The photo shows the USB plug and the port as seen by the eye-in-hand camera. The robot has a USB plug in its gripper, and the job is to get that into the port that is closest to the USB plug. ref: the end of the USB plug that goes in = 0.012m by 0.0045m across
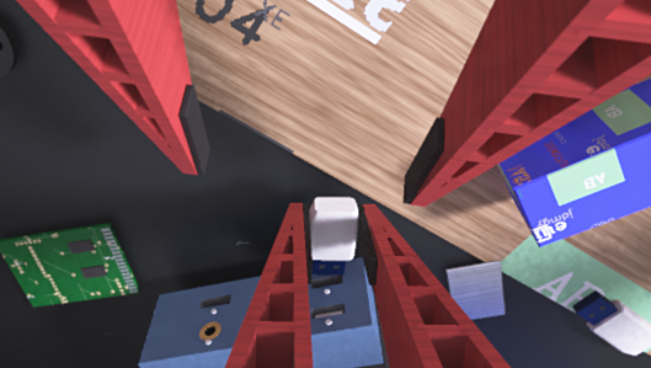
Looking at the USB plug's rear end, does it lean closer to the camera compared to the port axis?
yes

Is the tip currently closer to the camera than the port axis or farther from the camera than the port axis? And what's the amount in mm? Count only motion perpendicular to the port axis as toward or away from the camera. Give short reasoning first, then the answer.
Tip at [327, 270], port at [326, 281]
Gap along the axis ≈ 2.2 mm
Pushed straight in, it lands at [329, 274]
Its miss has a component of 6.1 px farther from the camera
Scale that way ≈ 1.84 px/mm
Offset = 6.1 / 1.84 = 3.3 mm
So: farther, 3.3 mm

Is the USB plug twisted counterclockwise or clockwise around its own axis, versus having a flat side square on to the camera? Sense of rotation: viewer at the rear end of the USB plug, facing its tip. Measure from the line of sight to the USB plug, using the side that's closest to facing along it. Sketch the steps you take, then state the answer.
Across its tip, its midline runs from [312, 269] to [343, 270]
Square to the camera, that would run from [312, 268] to [343, 272]
So it's rolled about 8° counterclockwise
So: counterclockwise

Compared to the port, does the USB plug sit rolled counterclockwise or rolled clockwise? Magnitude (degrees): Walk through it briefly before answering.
Across its tip, its midline runs from [312, 269] to [343, 270]
Matched to the port, that would run from [312, 270] to [343, 270]
So it's rolled about 1° clockwise
So: clockwise, 1 degree

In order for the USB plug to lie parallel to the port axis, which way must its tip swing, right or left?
right

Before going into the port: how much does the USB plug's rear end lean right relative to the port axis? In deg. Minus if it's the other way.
13

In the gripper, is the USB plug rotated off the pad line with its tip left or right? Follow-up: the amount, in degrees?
0 degrees

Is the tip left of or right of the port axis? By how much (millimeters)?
right, 1.7 mm
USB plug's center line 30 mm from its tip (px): [333, 221]
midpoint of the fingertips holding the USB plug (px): [332, 215]
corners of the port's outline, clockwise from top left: [310, 280], [342, 274], [343, 283], [310, 289]
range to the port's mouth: 21.8 cm
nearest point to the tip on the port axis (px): [325, 277]
